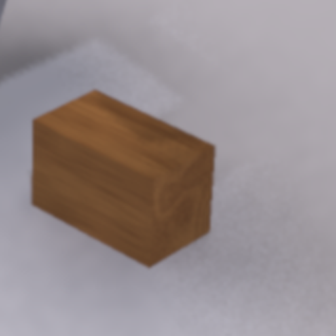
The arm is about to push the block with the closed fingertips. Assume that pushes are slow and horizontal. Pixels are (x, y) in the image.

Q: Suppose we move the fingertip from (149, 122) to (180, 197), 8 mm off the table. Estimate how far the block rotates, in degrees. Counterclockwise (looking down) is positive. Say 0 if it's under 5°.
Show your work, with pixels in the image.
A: In the image, it goes mostly down.
The center of mass is at (121, 176). Projected to the push's height, it's at (120, 188).
The push's line passes right of the center of mass.
Pushing down, right of the center of mass, turns it clockwise.
Answer: -23
